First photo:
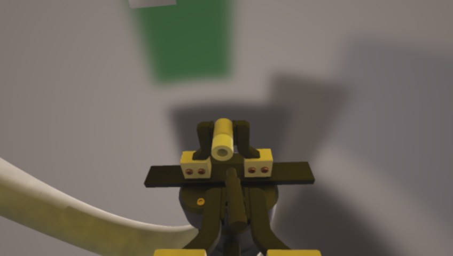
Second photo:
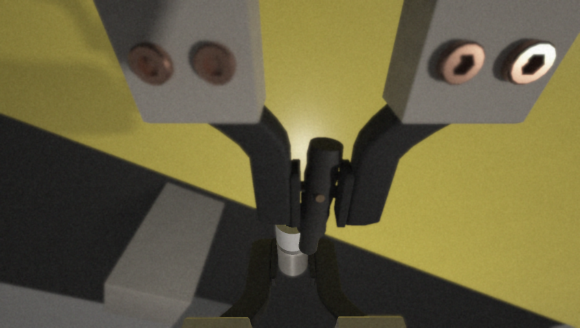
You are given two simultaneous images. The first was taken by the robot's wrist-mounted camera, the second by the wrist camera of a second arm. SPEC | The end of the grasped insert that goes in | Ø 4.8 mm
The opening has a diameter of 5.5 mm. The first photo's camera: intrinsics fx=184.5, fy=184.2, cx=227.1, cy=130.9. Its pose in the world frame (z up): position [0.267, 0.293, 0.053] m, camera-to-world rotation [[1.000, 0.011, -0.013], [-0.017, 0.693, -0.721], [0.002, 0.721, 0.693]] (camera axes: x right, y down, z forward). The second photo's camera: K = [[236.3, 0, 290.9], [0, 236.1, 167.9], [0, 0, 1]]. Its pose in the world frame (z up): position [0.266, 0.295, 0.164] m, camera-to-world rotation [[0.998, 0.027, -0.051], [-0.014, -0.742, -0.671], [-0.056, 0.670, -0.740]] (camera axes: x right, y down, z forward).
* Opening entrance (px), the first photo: (222, 153)
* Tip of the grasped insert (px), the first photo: (231, 170)
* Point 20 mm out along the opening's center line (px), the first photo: (220, 189)
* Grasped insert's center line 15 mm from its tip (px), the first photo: (234, 194)
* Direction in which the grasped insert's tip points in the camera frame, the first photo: [-0.08, -0.53, 0.85]
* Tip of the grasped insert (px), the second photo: (307, 247)
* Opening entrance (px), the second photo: (292, 219)
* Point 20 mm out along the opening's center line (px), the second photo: (292, 165)
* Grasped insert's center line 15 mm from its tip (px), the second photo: (315, 201)
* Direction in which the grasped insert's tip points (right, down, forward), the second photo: [-0.09, 0.86, 0.50]
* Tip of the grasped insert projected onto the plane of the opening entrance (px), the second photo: (307, 251)
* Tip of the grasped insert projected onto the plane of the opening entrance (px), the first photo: (231, 168)
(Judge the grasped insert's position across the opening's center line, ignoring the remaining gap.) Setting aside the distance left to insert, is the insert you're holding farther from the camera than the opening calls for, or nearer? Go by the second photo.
Nearer
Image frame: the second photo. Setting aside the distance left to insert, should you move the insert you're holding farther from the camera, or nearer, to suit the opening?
Farther
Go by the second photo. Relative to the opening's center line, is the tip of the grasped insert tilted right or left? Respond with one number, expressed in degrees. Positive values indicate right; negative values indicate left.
-5.5
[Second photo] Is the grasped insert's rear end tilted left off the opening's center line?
No
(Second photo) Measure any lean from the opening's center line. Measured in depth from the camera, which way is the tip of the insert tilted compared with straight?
Toward the camera
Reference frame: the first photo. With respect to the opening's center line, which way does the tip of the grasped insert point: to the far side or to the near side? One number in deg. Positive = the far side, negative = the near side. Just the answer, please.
6.6
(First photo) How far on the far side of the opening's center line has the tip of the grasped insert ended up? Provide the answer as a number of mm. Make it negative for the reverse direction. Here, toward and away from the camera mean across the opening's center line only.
10.6
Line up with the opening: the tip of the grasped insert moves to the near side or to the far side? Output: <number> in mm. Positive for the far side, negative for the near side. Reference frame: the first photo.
-10.6
